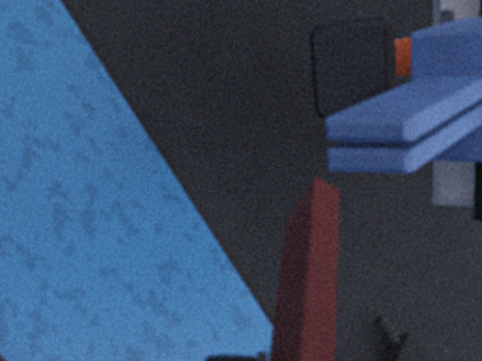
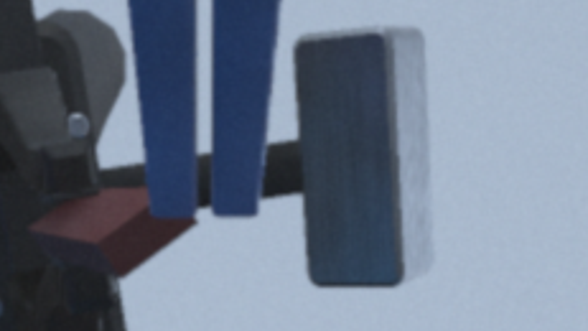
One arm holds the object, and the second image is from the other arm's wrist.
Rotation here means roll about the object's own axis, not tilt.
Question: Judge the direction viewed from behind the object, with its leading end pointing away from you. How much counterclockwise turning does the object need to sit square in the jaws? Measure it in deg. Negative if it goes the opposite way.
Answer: +26
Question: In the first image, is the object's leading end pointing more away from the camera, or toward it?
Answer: away
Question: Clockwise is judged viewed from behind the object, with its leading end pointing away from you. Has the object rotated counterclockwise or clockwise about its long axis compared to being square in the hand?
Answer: clockwise
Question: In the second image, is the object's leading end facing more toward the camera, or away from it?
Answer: toward
